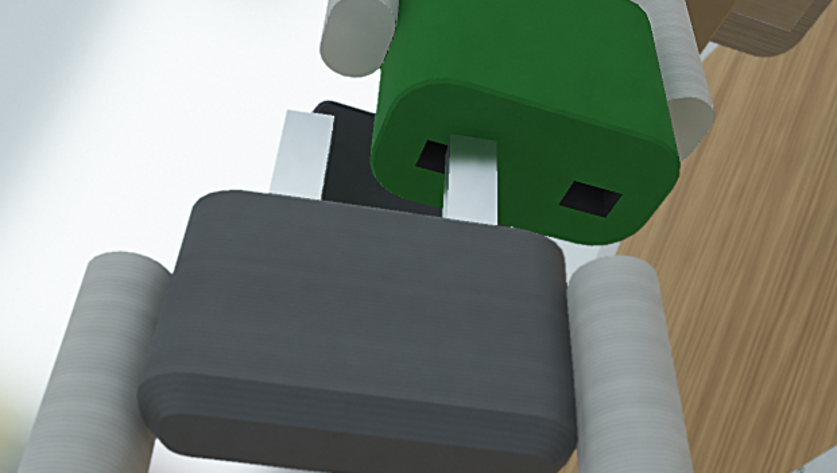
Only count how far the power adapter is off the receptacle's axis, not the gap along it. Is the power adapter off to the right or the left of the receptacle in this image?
The left
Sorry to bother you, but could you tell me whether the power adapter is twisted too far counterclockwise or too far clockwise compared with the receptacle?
Counterclockwise
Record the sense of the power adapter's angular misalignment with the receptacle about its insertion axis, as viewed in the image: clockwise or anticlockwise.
anticlockwise
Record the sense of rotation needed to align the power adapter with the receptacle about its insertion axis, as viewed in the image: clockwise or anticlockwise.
clockwise
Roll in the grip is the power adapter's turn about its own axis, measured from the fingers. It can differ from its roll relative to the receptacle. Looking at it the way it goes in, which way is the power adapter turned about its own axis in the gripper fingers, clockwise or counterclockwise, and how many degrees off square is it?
10° clockwise
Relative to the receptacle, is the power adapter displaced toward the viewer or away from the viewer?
Toward the viewer
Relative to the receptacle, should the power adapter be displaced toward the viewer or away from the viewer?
Away from the viewer
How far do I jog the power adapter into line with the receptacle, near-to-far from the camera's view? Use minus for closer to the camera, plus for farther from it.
+8.7 mm
